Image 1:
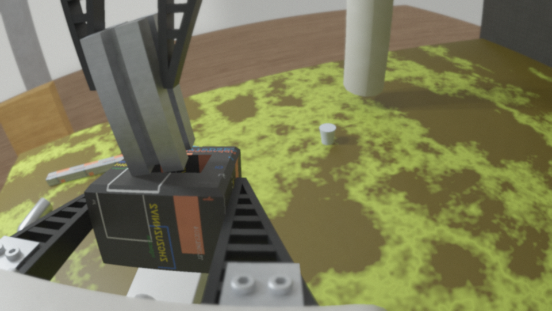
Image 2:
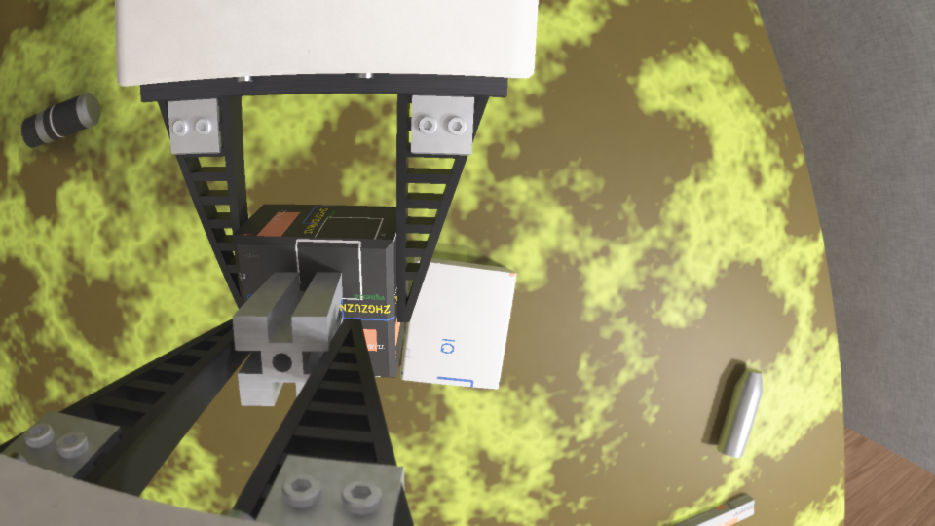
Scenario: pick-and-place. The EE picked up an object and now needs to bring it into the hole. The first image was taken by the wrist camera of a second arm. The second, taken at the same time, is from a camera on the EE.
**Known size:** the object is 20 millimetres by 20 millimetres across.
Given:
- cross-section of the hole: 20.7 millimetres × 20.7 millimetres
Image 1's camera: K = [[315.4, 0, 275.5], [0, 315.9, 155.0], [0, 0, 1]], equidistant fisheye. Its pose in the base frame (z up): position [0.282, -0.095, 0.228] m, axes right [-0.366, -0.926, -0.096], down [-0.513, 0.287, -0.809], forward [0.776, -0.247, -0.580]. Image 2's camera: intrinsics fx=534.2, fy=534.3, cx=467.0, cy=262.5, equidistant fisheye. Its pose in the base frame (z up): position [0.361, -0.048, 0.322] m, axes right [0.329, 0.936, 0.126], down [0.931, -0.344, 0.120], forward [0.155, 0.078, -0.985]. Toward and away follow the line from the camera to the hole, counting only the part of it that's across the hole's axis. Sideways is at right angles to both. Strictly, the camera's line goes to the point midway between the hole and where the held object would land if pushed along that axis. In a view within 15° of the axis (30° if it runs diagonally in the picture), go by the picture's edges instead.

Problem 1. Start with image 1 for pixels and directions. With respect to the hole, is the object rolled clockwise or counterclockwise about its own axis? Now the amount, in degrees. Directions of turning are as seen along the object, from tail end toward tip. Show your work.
Across its tip, its midline runs from (140, 160) to (189, 153)
Matched to the hole, that would run from (140, 160) to (189, 153)
So it's rolled about 0°
Final answer: 0°

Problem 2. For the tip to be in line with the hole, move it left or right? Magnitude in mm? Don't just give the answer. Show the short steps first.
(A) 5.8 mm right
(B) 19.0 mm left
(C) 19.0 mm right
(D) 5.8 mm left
Tip at (164, 157), hole at (180, 162)
Gap along the axis ≈ 4.1 mm
Pushed straight in, it lands at (165, 167)
Its miss has a component of 15.3 px left
Scale that way ≈ 2.64 px/mm
Offset = 15.3 / 2.64 = 5.8 mm
Final answer: A

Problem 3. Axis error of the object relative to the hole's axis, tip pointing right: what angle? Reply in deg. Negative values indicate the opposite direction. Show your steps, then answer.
Tip at (164, 157)
30 mm back along its center line: (137, 80)
If it were straight, that would be at (157, 73)
The difference has a component of 19.3 px left
At about 2.93 px/mm, that's 19.3 / 2.93 = 6.6 mm
Its tail end leans asin(6.6 / 30) = 13° that way, so its tip points right
Final answer: 13

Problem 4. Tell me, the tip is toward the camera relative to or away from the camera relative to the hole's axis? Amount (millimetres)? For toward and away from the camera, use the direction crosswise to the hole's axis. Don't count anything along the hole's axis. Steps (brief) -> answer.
Image 1: tip at (164, 157), hole at (180, 162)
Image 2: tip at (309, 305), hole at (300, 313)
Let g be the gap along the axis, d the offset away from image 1's camera, and s the offset to the right in image 1
s ≈ -5.8 mm
In image 1 it looks 2.7 mm out along the axis: 0.95 g + 0.32 d + 0.01 s = 2.7
In image 2 it looks 1.2 mm across the axis (right is positive): 0.75 d - 0.66 s = 1.2
Solving: g = 4.1 mm, d = -3.5 mm
Final answer: toward, 3.5 mm

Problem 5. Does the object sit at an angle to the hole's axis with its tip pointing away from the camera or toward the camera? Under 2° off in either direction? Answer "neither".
away
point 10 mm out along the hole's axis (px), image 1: (178, 137)
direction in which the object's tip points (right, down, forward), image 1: [0.14, 0.83, 0.54]
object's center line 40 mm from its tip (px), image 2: (288, 348)
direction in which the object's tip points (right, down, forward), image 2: [-0.17, -0.17, 0.97]
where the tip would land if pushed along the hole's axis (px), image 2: (312, 299)

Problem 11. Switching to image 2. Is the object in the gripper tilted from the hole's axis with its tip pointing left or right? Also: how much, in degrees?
0°

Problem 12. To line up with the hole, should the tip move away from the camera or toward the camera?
away

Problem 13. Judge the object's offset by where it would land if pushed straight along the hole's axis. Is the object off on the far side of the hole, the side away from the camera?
No
